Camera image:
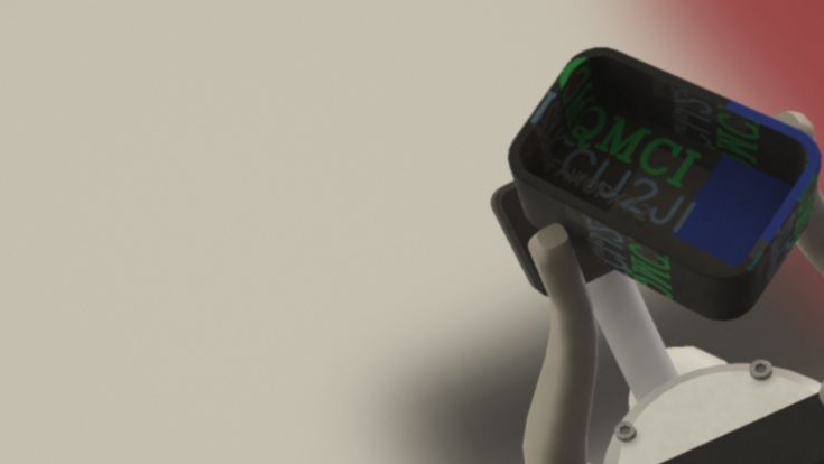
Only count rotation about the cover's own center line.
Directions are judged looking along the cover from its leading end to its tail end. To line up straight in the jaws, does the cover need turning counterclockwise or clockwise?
clockwise

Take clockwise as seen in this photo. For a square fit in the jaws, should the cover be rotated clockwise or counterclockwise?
clockwise

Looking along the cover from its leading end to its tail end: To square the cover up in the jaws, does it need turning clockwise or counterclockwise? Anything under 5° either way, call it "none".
clockwise
